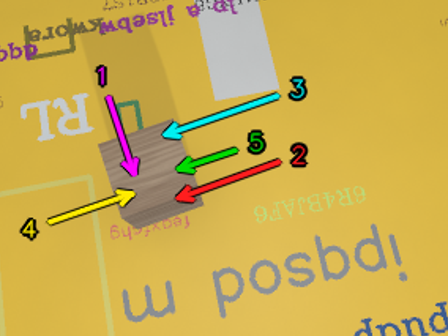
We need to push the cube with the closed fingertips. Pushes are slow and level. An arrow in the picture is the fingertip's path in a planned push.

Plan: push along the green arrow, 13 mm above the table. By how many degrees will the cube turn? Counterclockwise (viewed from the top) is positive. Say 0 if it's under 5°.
0
